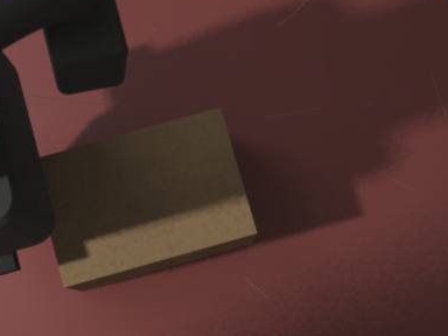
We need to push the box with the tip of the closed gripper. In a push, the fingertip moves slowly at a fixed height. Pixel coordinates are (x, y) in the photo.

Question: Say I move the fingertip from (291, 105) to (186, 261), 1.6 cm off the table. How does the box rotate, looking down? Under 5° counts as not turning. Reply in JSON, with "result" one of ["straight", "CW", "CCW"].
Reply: {"result": "CW"}
